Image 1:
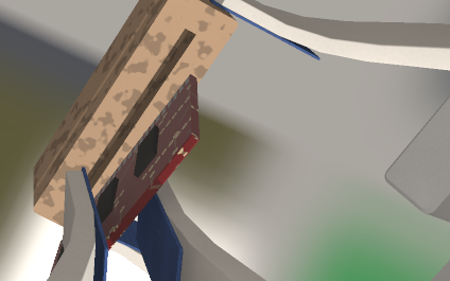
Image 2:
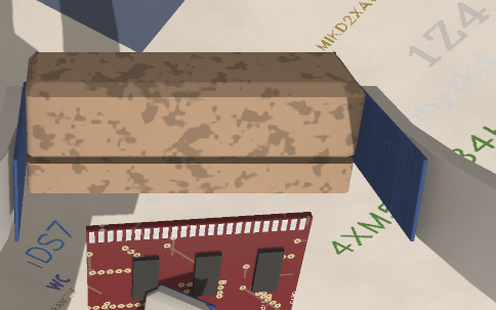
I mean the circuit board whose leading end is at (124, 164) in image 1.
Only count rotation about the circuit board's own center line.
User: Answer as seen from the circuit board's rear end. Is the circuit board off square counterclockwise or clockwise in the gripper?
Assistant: Clockwise
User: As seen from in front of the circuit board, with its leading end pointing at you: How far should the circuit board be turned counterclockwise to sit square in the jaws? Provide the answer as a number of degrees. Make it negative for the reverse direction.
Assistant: -31
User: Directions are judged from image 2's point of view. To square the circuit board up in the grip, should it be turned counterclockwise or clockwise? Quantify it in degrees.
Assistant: Clockwise, 31°
